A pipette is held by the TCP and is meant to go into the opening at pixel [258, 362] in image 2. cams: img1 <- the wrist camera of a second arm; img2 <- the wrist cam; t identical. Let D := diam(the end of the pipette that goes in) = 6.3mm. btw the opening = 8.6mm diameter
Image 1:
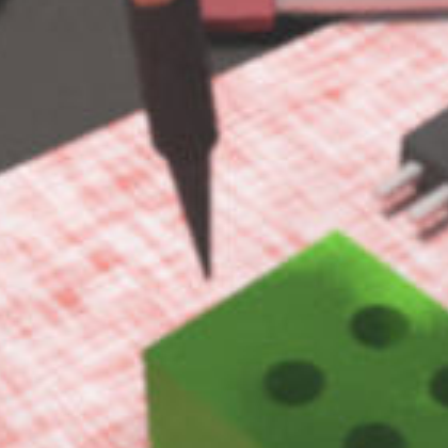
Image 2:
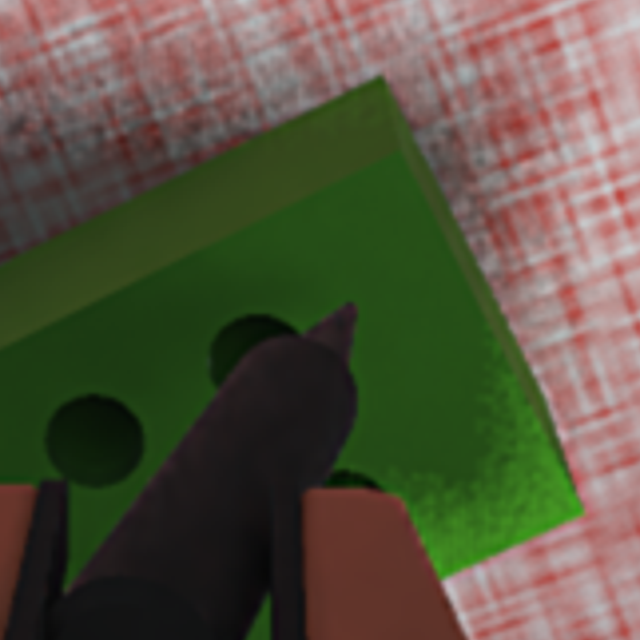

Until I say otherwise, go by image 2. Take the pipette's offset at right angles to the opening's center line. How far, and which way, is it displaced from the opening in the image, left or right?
7.6 mm right

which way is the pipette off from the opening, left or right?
right

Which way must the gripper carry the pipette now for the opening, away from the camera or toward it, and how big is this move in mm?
Away from the camera, 9.0 mm.

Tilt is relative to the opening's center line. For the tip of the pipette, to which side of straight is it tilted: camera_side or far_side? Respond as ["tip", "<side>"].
["tip", "far_side"]

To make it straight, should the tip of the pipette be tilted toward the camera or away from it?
The tip should be tilted 6° toward the camera.

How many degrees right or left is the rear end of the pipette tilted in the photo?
9° left.

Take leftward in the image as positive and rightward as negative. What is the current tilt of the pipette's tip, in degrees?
-9°

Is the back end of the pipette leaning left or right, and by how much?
Left, 9°
